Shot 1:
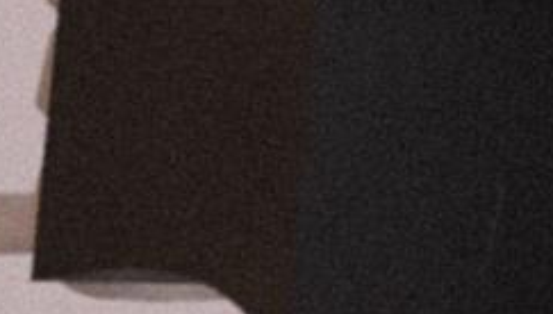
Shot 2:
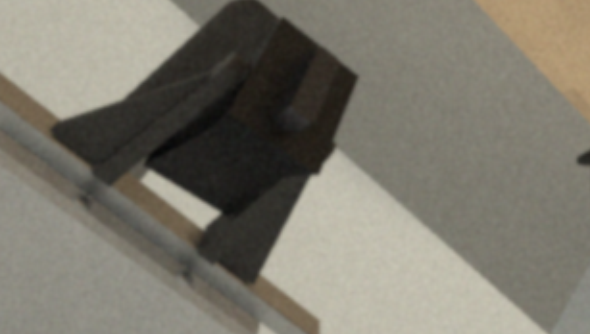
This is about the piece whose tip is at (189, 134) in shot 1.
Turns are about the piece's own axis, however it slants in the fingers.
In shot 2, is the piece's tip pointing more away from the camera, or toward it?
Toward

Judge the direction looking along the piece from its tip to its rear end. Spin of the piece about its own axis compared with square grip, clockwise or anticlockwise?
Anticlockwise
